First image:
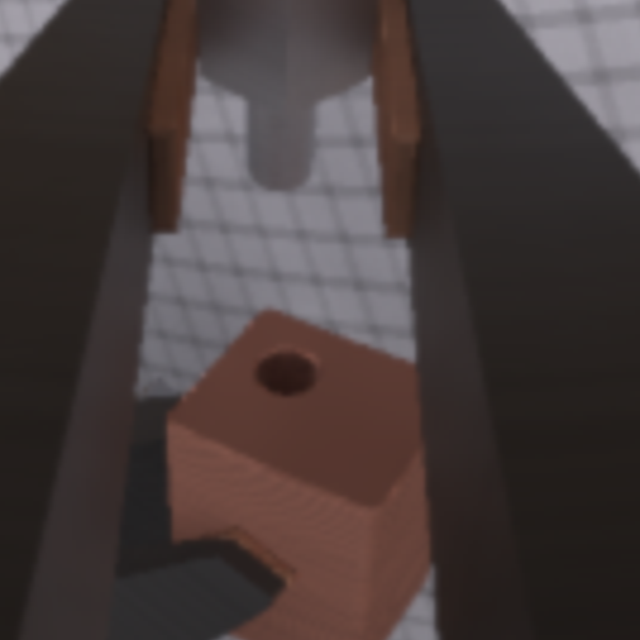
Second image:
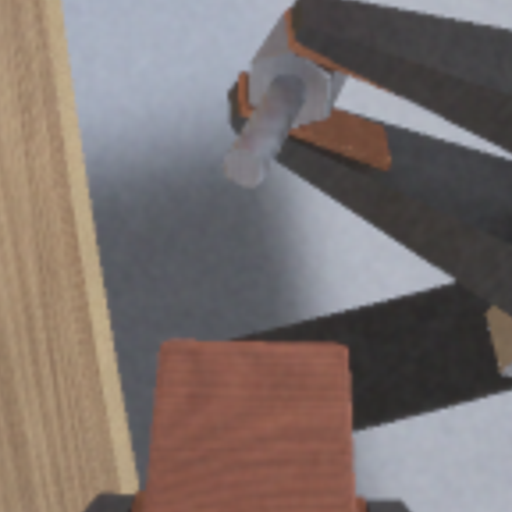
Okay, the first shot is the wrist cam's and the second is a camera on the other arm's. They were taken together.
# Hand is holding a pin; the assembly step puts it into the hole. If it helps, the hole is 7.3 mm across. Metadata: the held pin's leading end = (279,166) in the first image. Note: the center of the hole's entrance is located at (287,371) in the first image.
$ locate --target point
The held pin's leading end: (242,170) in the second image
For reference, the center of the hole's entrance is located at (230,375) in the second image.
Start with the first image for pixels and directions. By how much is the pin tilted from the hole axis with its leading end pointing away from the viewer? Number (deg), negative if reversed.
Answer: 19.3
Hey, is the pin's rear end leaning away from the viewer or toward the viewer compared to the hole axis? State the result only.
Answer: Toward
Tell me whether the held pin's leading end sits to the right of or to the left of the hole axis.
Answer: Left
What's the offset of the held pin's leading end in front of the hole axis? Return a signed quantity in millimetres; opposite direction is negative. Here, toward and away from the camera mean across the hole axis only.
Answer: 0
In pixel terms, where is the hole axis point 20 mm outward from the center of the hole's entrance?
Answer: (291,269)
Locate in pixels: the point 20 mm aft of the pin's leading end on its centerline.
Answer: (283,75)
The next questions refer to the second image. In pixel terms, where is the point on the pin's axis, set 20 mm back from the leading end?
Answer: (279,107)
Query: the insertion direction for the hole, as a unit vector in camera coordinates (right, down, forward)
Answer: [-0.03, 0.57, -0.82]
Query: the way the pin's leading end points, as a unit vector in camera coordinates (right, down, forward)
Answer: [-0.31, 0.40, -0.86]
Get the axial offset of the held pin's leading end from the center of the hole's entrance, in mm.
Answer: 37
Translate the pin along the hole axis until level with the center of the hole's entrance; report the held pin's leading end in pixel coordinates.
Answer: (236,369)
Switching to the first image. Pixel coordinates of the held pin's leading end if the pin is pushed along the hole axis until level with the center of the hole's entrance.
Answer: (273,369)
